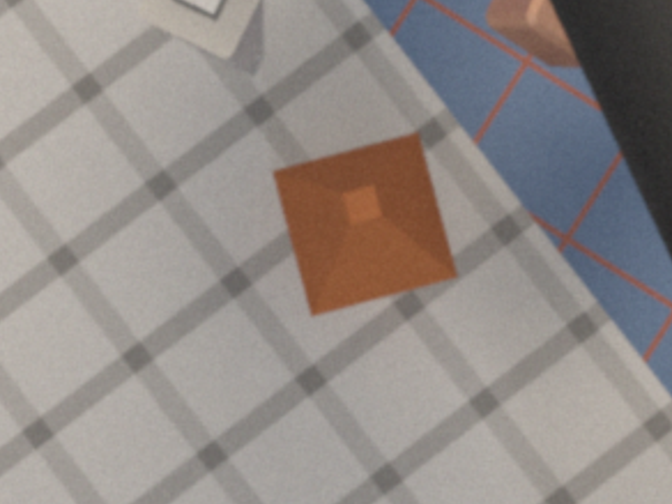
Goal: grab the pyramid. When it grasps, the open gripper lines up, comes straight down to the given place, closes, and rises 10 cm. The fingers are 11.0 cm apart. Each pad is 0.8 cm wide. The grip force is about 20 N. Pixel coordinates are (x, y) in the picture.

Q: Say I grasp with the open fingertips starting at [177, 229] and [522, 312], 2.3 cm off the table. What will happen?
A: It slips out as the fingers close.
